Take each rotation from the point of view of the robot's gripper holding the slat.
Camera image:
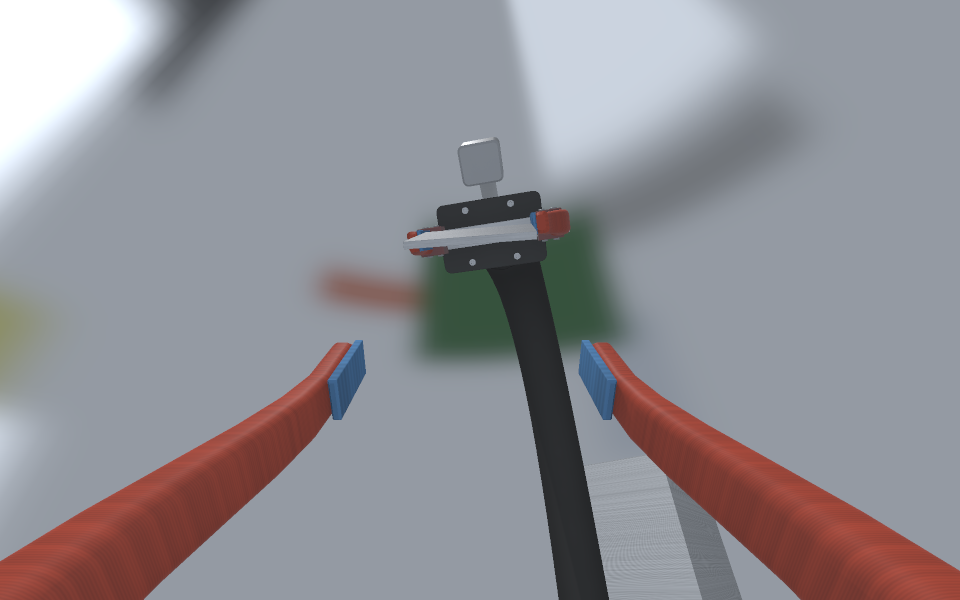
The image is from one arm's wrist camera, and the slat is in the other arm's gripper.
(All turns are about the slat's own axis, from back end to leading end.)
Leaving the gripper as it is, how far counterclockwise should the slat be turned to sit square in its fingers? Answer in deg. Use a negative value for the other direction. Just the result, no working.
-4.0
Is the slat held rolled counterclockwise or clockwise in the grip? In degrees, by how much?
counterclockwise, 4.0 degrees
